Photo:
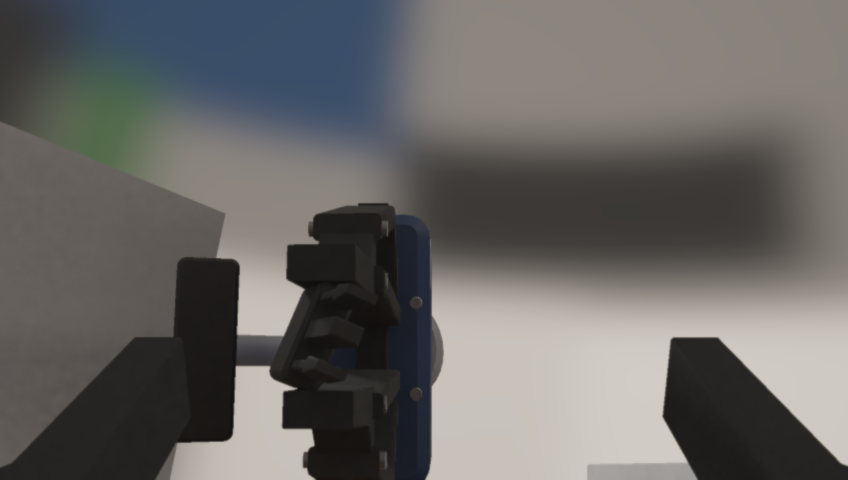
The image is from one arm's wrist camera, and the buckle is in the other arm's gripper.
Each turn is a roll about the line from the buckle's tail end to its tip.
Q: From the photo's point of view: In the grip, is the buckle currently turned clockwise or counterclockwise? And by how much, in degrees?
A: Clockwise, 21.8°
